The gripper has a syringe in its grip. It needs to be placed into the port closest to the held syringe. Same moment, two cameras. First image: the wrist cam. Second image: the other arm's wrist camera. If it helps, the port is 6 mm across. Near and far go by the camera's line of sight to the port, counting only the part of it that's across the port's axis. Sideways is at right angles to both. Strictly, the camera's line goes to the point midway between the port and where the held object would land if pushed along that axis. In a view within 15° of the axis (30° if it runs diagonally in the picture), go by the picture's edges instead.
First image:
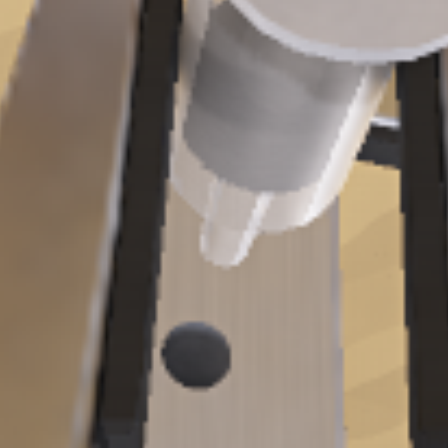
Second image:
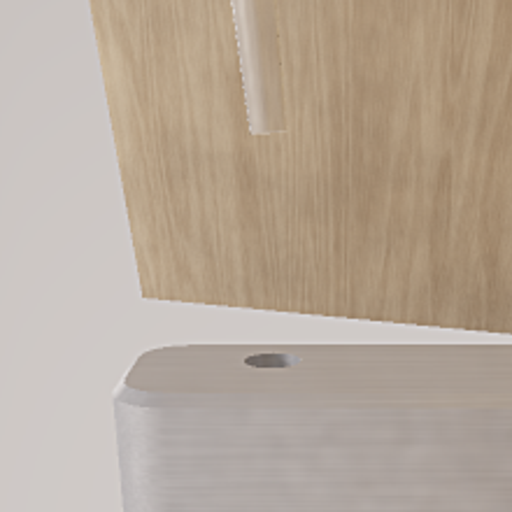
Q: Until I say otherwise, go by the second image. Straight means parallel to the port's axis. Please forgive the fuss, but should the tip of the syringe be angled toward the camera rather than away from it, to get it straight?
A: No
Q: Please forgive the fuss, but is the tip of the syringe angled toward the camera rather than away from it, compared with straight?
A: Yes
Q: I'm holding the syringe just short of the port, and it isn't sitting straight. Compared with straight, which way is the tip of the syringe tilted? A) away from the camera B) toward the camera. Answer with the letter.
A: B
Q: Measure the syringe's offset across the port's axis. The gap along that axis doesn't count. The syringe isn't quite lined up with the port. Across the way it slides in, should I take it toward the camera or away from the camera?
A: toward
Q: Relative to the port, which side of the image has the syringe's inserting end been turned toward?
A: Right
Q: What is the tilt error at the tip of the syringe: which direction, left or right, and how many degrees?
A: Right, 4.8°
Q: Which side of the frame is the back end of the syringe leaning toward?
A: Left
